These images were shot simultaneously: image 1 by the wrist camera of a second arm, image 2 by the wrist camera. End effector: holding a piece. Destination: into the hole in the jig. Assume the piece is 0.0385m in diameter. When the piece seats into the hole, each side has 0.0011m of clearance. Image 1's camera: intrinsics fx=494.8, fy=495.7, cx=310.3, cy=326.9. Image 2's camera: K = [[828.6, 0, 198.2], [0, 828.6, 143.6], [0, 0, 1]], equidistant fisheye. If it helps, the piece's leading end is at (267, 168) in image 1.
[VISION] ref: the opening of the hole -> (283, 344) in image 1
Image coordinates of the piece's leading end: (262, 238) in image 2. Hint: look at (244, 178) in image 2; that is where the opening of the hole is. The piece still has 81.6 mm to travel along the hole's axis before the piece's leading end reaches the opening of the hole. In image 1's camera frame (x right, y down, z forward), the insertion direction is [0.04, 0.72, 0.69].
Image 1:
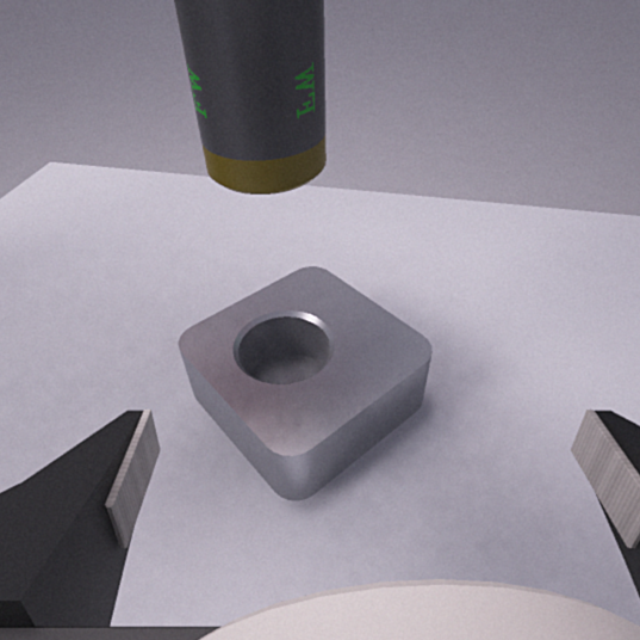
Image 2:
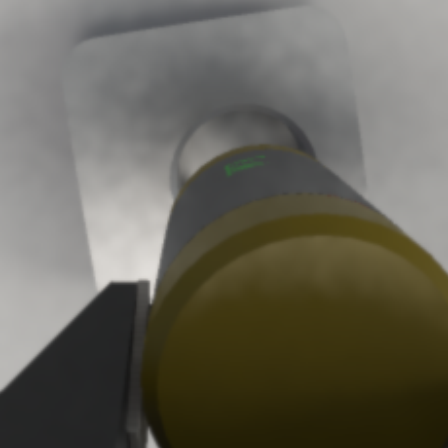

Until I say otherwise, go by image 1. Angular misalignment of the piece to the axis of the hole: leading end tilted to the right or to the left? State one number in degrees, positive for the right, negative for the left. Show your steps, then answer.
Leading end at (267, 168)
30 mm back along its center line: (257, 68)
If it were straight, that would be at (257, 68)
The difference has a component of 0.0 px to the right
At about 3.53 px/mm, that's 0.0 / 3.53 = 0.0 mm
Its tail end leans asin(0.0 / 30) = 0° that way
So: 0
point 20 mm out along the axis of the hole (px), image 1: (280, 310)
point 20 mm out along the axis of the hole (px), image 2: (248, 189)
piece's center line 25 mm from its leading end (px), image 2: (273, 269)
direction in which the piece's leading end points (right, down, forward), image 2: [0.00, -0.10, 1.00]
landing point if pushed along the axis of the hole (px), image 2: (241, 180)
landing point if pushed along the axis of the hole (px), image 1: (285, 343)
